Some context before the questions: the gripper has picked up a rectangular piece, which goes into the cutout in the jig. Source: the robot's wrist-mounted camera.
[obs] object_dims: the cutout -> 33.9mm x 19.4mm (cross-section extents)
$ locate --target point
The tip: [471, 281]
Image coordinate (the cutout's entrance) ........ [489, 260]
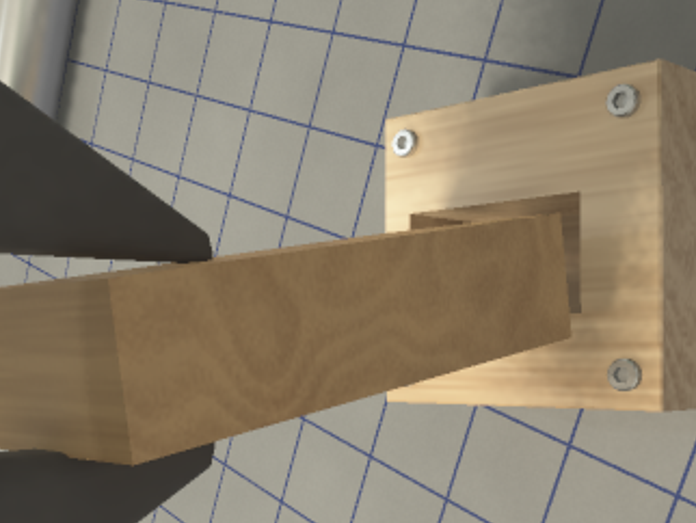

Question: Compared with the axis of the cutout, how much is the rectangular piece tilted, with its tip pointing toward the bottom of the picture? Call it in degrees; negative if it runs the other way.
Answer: -9
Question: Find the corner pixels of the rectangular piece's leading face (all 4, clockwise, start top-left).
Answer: [384, 233], [560, 212], [571, 337], [395, 340]
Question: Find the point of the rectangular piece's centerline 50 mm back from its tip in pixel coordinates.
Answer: [245, 327]
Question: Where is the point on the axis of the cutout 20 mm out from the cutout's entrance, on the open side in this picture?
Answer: [416, 252]
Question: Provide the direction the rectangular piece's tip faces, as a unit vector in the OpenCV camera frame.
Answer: [0.75, -0.16, 0.65]
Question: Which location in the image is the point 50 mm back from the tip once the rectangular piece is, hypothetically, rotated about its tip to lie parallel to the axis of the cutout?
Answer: [241, 264]
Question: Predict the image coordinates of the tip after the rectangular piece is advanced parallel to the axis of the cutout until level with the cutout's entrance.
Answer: [518, 285]
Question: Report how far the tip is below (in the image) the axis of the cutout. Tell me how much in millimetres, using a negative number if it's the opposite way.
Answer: 3.8
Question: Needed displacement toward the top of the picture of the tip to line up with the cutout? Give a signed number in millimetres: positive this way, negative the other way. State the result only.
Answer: 3.8
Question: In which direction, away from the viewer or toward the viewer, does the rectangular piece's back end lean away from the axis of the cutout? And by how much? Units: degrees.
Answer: toward, 1°
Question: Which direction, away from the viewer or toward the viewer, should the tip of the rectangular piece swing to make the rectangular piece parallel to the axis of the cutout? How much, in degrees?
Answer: toward, 1°
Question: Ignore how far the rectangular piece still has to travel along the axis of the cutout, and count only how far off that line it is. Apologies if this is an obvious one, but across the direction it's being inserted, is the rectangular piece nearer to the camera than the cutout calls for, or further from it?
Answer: nearer
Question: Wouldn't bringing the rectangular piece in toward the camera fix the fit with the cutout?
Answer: No
